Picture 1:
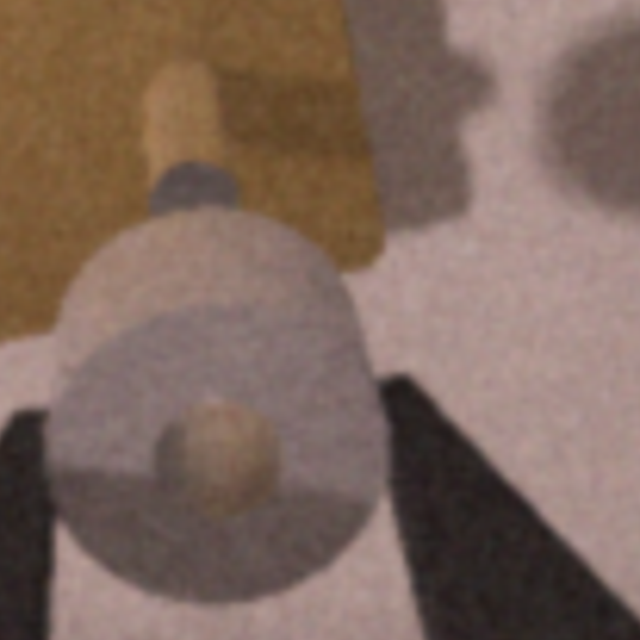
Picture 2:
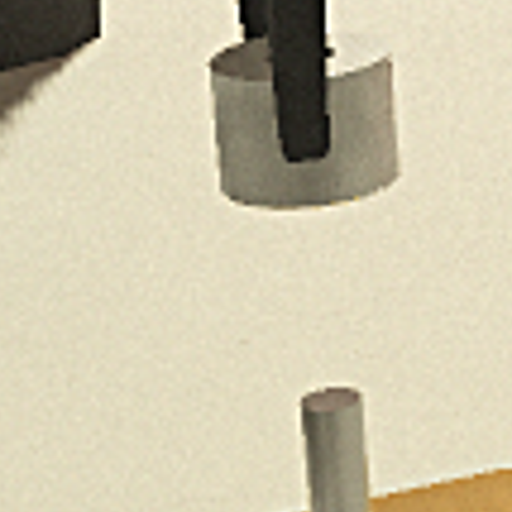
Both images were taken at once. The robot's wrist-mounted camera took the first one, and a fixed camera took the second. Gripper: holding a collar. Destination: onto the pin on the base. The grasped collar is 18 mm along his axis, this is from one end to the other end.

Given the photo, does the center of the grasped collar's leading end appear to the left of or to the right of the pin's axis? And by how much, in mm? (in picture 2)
0.2 mm left
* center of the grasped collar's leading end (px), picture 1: (209, 351)
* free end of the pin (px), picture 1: (194, 203)
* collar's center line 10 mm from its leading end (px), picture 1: (214, 409)
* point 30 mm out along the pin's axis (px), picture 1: (206, 341)
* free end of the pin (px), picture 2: (331, 399)
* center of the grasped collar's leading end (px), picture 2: (310, 181)
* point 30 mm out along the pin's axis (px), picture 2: (312, 190)
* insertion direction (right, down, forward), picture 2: [0.04, 0.97, 0.23]
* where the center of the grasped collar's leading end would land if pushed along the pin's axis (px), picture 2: (329, 399)
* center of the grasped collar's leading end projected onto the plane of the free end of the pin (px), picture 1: (196, 205)
